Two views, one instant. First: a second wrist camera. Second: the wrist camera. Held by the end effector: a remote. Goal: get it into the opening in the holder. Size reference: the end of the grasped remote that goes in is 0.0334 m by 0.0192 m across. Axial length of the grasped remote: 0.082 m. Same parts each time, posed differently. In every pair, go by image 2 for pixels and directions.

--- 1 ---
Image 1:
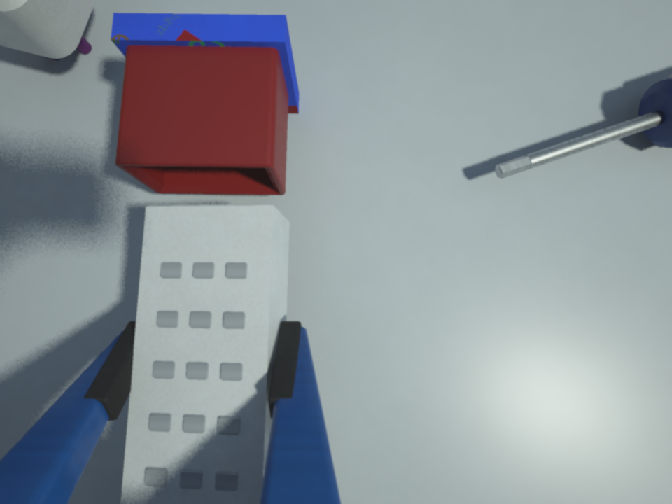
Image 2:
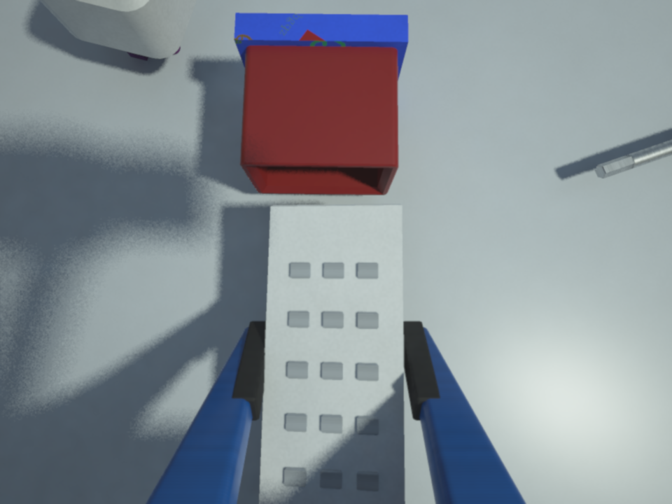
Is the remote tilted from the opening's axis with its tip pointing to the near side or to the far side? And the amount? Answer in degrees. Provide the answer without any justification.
0 degrees
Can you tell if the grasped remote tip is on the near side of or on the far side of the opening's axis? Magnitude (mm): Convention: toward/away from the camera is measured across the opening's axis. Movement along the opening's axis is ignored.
2.5 mm to the near side
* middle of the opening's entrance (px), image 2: (320,181)

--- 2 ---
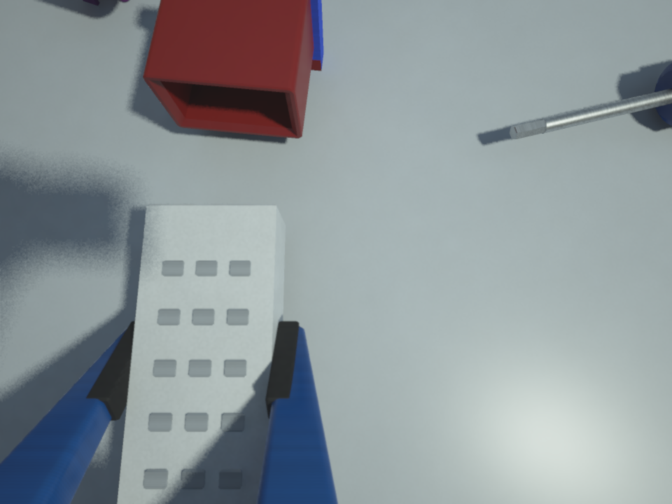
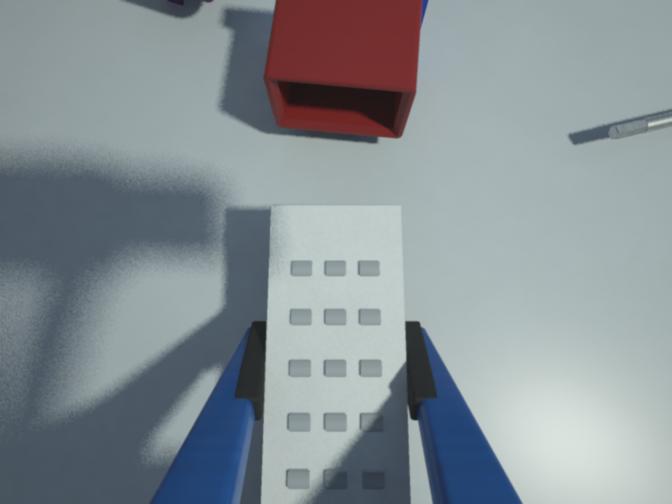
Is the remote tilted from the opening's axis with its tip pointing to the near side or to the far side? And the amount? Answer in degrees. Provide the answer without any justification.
0 degrees
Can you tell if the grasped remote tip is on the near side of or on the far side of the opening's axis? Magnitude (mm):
1.5 mm to the far side
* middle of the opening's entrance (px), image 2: (338,111)

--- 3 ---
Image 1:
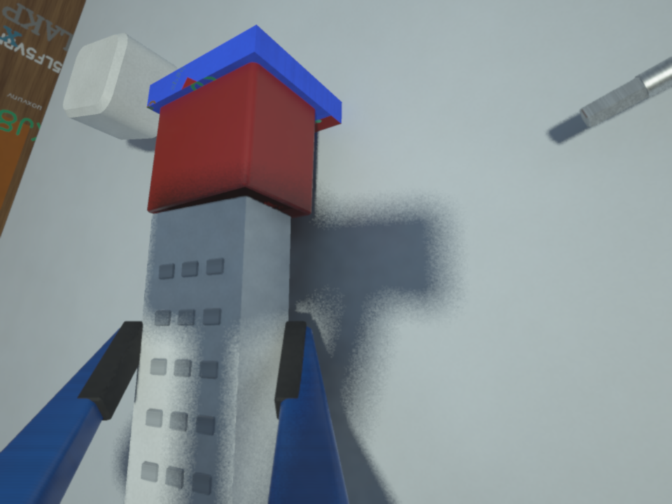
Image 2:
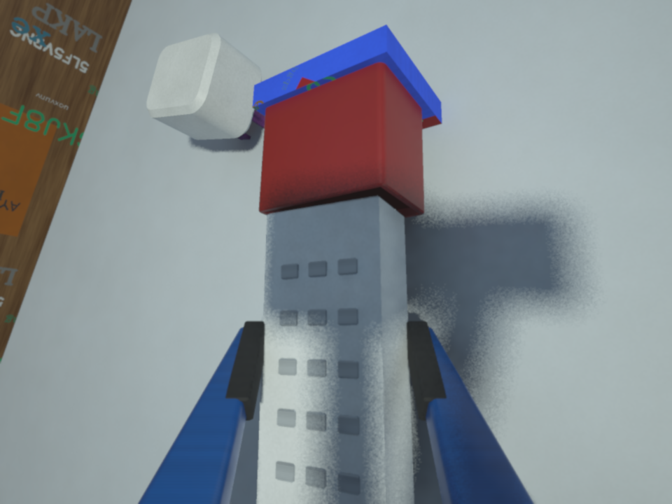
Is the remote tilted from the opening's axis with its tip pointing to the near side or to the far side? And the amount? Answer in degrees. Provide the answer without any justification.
1 degree to the near side
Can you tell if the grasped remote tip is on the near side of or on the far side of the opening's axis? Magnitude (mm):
1.8 mm to the near side
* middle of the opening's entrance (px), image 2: (340,213)

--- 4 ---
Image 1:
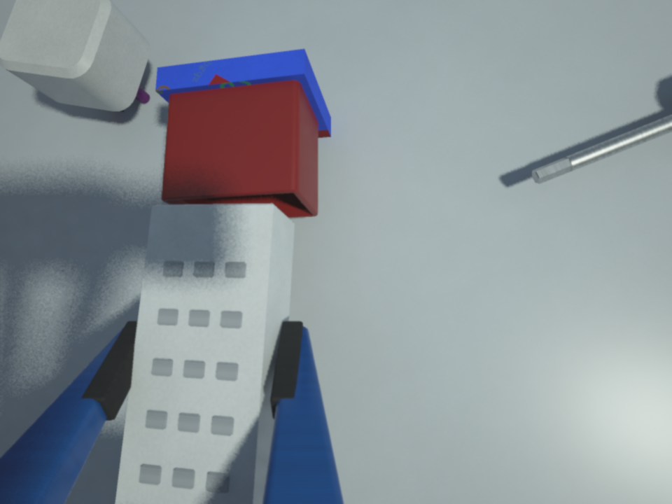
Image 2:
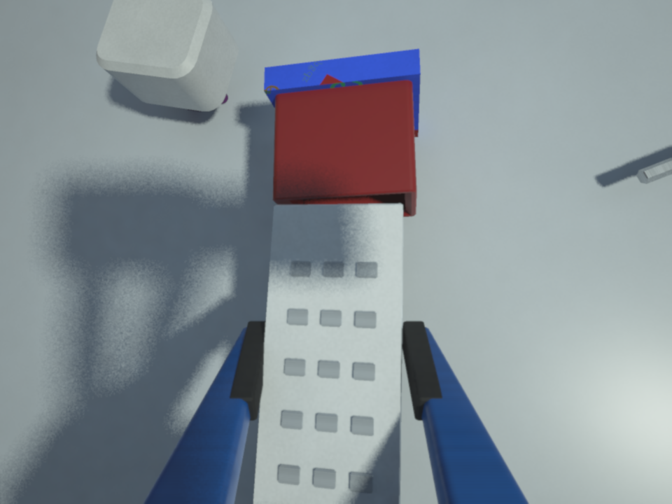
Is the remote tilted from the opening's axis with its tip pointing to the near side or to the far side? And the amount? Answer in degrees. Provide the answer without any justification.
0 degrees
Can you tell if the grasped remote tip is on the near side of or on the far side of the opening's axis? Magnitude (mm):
11.4 mm to the near side
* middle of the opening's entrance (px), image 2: (348,208)

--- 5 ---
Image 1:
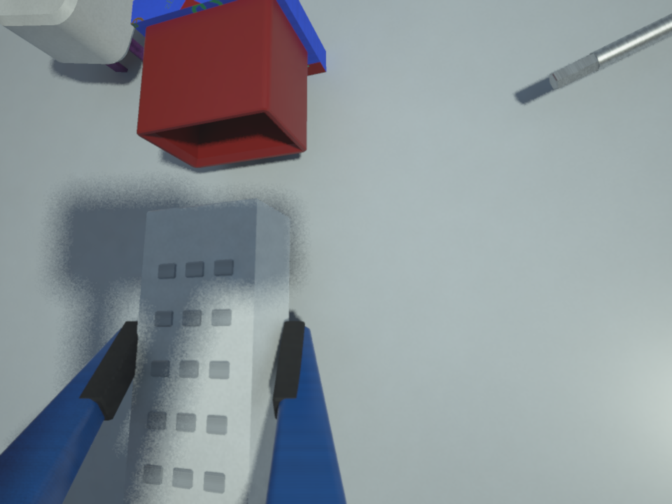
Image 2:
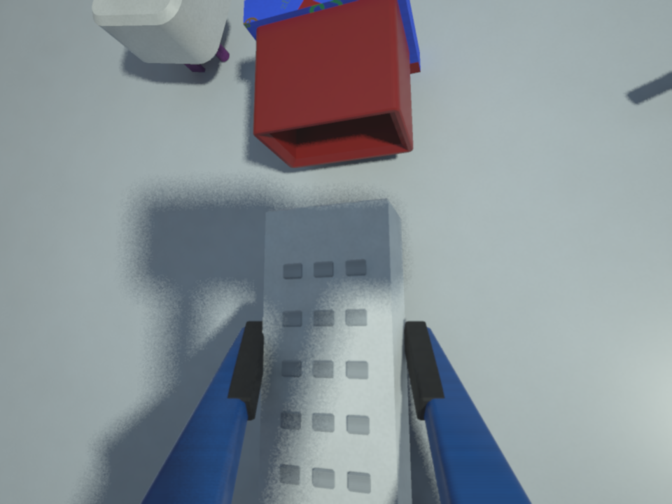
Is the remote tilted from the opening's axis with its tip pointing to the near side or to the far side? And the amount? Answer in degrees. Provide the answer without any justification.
0 degrees
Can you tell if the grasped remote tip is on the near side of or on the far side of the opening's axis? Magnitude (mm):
0.2 mm to the far side
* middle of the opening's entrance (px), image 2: (336,143)

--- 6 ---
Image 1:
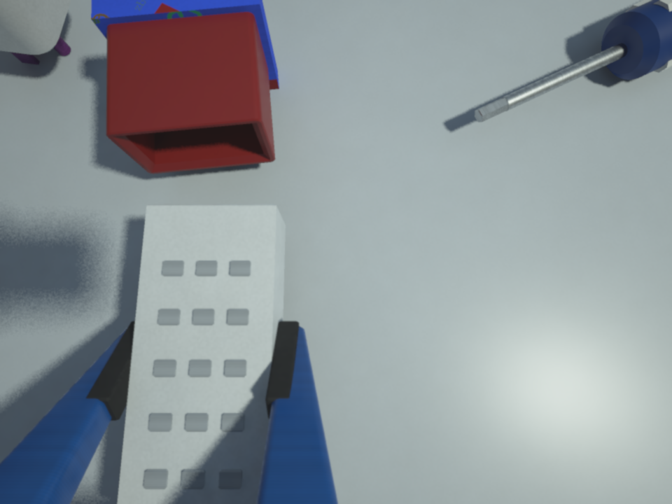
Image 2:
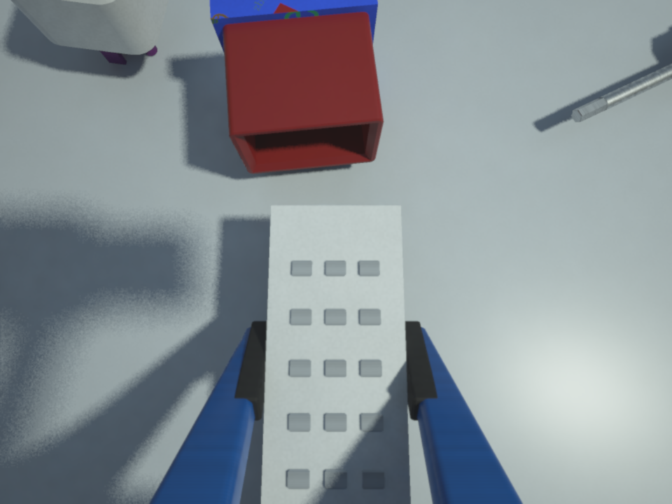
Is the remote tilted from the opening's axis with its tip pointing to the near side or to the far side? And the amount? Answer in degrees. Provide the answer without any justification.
0 degrees
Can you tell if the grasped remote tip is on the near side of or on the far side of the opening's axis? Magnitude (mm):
0.1 mm to the near side
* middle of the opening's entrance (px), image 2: (309,150)
